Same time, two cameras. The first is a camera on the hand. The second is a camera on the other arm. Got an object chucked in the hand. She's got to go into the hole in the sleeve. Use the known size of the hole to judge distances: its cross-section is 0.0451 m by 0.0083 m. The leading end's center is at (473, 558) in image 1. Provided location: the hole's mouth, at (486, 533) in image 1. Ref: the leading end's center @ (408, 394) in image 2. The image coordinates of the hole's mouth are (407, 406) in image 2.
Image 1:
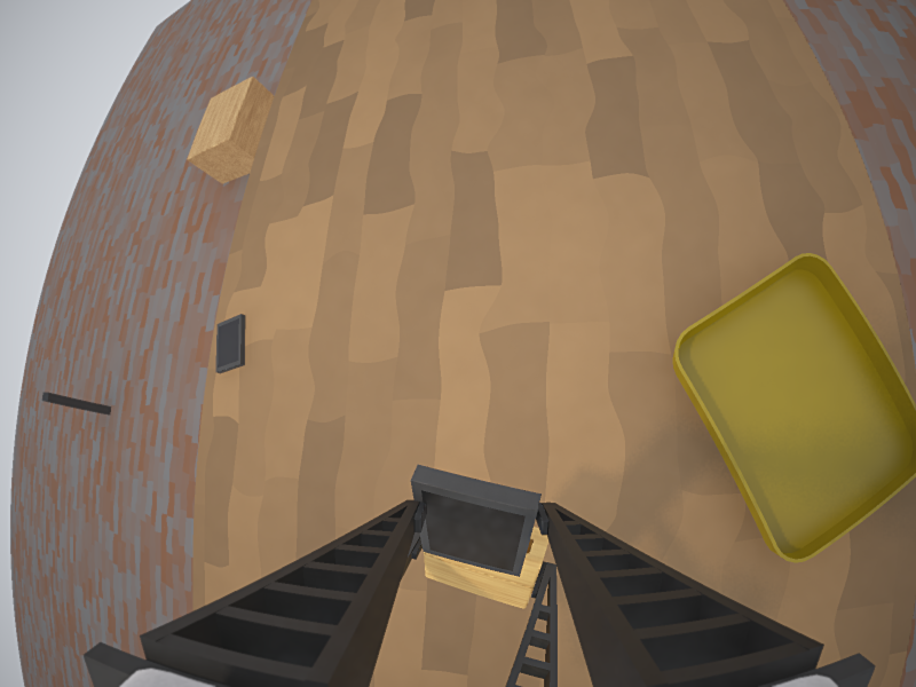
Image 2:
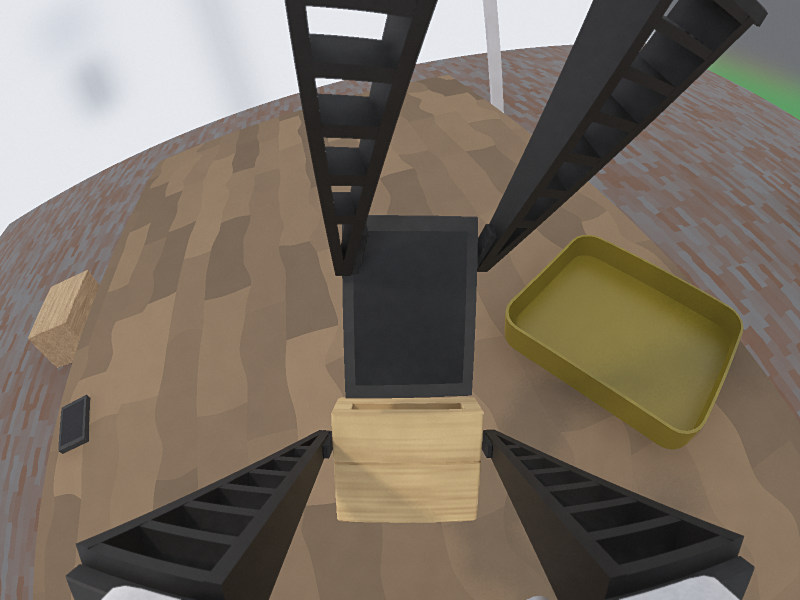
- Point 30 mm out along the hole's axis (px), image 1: (491, 498)
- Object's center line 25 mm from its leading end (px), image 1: (473, 534)
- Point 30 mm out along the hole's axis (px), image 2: (407, 333)
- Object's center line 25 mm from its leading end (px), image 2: (409, 325)
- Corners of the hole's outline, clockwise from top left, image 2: (353, 402), (460, 402), (463, 408), (351, 409)
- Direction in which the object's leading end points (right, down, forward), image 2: [0.00, 0.99, 0.16]
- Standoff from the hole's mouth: 0.0115 m
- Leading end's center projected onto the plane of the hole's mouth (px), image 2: (408, 424)
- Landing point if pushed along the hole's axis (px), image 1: (471, 569)

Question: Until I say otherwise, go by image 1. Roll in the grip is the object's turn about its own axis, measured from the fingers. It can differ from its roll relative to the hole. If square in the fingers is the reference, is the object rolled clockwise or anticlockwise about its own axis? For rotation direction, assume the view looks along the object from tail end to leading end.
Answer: Clockwise

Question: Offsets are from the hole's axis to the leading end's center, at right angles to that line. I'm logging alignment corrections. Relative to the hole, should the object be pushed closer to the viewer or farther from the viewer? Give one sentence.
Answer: It should be pushed farther from the viewer.

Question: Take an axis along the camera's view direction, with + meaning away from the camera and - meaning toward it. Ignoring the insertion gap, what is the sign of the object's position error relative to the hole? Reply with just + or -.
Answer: -

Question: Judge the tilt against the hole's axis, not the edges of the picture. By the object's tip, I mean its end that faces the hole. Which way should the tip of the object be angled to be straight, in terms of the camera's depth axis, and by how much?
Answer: Toward the camera, 6°

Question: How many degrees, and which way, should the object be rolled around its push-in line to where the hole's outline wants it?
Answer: 4° clockwise.

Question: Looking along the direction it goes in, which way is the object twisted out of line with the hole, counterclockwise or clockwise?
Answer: It's twisted 4° counterclockwise out of line.

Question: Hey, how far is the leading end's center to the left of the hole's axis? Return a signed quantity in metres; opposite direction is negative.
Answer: 0.0050

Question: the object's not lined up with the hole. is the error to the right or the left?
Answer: to the left

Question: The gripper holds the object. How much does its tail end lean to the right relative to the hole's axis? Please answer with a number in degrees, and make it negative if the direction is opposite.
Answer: -1
